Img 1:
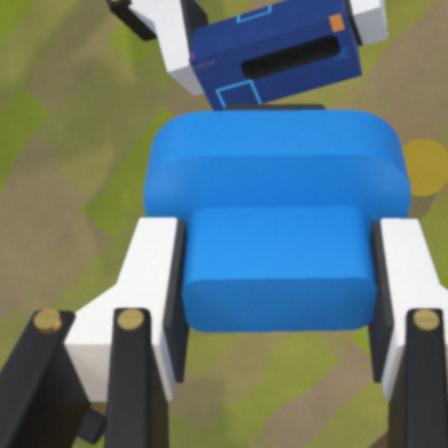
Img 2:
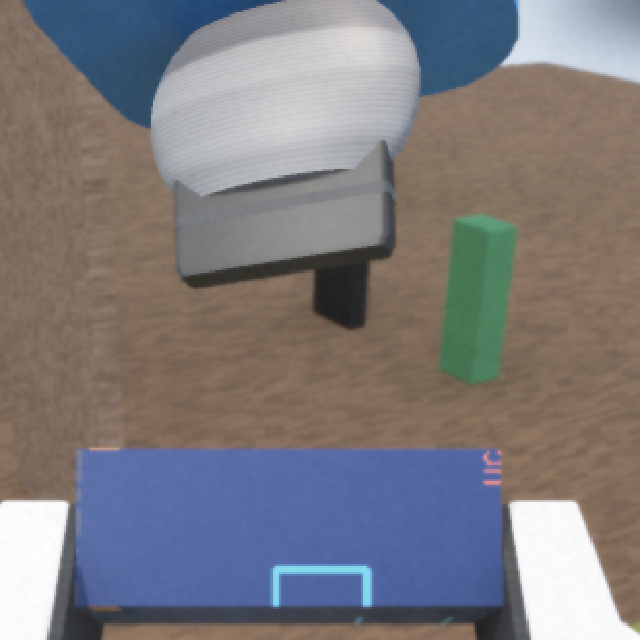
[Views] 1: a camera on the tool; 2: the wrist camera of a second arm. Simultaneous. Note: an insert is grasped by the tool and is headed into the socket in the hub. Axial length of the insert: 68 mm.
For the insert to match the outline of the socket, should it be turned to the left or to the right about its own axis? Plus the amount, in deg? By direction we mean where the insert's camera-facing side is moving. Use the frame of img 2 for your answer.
19° right

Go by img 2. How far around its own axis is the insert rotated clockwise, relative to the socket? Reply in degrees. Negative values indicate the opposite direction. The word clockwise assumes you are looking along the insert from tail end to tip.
19

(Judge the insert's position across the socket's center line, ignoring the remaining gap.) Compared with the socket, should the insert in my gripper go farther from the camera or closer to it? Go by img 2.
It should go farther from the camera.

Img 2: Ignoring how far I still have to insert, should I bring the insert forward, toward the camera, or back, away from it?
I should bring it back.

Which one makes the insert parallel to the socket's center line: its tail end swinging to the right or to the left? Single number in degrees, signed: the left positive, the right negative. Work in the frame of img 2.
-1
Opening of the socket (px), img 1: (290, 58)
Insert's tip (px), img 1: (274, 110)
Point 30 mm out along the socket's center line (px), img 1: (291, 119)
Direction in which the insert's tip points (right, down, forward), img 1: [-0.03, -0.76, 0.65]
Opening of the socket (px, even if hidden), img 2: (247, 466)
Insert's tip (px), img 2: (284, 267)
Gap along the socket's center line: 25 mm
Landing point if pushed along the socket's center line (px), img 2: (284, 465)
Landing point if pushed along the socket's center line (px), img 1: (275, 60)
